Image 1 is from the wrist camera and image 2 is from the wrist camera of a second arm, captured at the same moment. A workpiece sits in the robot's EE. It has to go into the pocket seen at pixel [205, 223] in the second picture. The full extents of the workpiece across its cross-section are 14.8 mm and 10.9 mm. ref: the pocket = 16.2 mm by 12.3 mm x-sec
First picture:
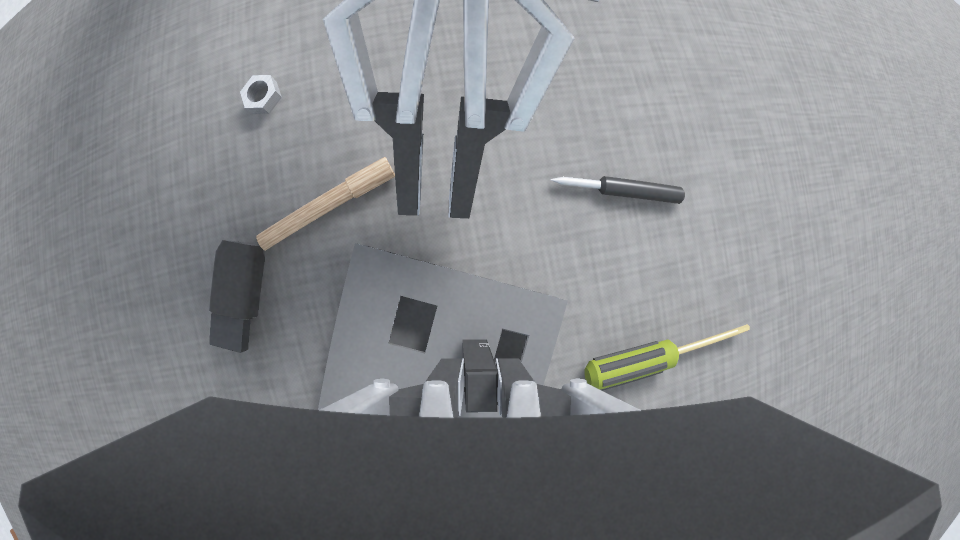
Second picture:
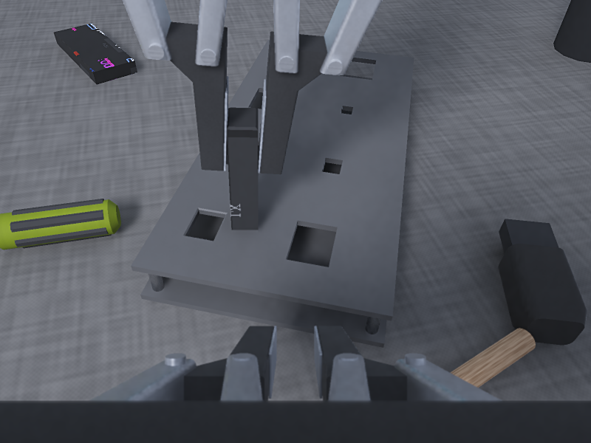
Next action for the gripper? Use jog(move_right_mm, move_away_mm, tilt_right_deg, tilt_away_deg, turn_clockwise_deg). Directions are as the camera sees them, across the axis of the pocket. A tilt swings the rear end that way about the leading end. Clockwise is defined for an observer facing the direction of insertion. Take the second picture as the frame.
jog(-16.6, 0.1, -2, -2, 15)
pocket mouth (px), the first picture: (510, 349)
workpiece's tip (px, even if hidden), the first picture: (474, 355)
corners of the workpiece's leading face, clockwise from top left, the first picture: (464, 340), (485, 340), (484, 368), (464, 369)
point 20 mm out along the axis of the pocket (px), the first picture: (518, 360)
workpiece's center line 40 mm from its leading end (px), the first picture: (480, 384)
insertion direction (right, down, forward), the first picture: [-0.09, -0.02, 1.00]
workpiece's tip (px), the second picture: (245, 219)
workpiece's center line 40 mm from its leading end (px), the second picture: (243, 138)
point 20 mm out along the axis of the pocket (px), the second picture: (200, 187)
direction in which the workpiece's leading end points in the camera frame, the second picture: [-0.05, 0.74, 0.67]
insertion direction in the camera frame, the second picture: [-0.03, 0.71, 0.70]
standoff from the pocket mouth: 1 mm
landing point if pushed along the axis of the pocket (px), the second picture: (245, 220)
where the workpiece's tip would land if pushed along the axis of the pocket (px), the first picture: (474, 354)
